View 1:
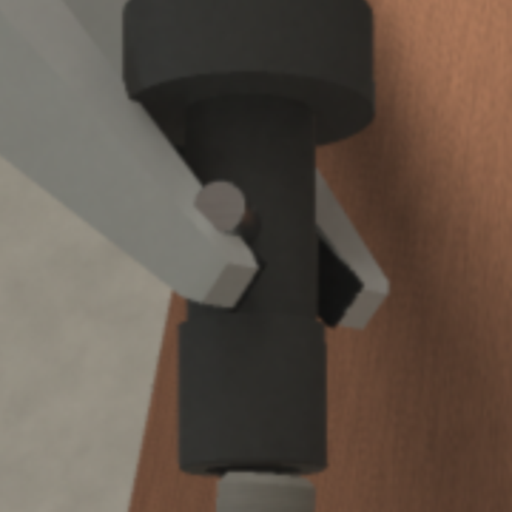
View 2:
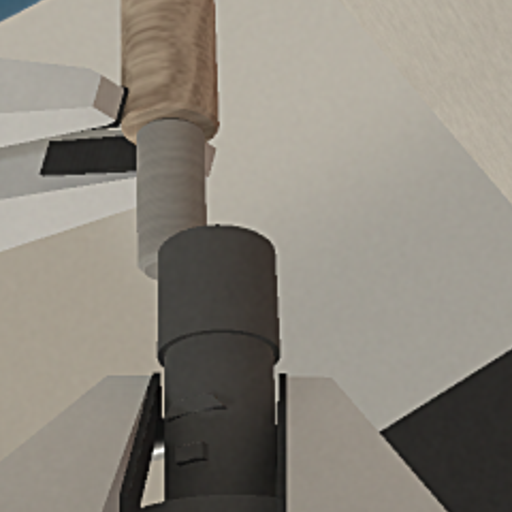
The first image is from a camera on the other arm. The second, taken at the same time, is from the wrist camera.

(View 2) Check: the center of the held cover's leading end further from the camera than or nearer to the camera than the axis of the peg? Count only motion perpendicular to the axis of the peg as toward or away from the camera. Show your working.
View 2: leading end at (216, 253), peg at (172, 271)
View 1: leading end at (253, 470), peg at (267, 475)
Let g be the gap along the axis, d the offset away from view 2's camera, and s the offset to the right in view 2
s ≈ 5.9 mm
In view 2 it looks -2.2 mm out along the axis: 0.92 g + 0.39 d - 0.01 s = -2.2
In view 1 it looks -1.5 mm across the axis (right is positive): 0.74 d + 0.68 s = -1.5
Solving: g = 0.8 mm, d = -7.4 mm
Answer: nearer

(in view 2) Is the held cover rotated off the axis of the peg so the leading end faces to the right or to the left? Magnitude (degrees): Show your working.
Leading end at (216, 253)
30 mm back along its center line: (221, 473)
If it were straight, that would be at (224, 480)
The difference has a component of 2.7 px to the left
At about 8.36 px/mm, that's 2.7 / 8.36 = 0.3 mm
Its back end leans asin(0.3 / 30) = 1° that way, so its leading end points to the right
Answer: right, 1°

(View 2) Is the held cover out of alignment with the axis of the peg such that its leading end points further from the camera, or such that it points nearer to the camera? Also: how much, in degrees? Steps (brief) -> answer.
Leading end at (216, 253)
30 mm back along its center line: (221, 473)
If it were straight, that would be at (224, 480)
The difference has a component of 6.0 px nearer to the camera
At about 2.0 px/mm, that's 6.0 / 2.0 = 3.0 mm
Its back end leans asin(3.0 / 30) = 6° that way, so its leading end points further from the camera
Answer: further, 6°
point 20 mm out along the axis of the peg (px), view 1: (282, 270)
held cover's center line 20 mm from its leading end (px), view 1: (251, 277)
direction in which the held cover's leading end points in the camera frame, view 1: [0.01, 1.00, -0.04]
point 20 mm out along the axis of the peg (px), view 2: (175, 413)
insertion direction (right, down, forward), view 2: [-0.04, -0.92, 0.39]
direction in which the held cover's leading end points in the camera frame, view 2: [-0.03, -0.88, 0.48]
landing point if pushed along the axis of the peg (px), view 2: (216, 247)
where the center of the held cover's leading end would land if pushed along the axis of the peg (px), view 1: (252, 479)

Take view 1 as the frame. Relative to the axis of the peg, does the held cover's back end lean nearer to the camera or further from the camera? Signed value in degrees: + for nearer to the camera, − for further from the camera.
-3

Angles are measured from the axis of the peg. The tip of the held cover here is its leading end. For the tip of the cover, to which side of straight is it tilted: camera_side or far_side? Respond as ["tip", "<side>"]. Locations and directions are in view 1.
["tip", "camera_side"]
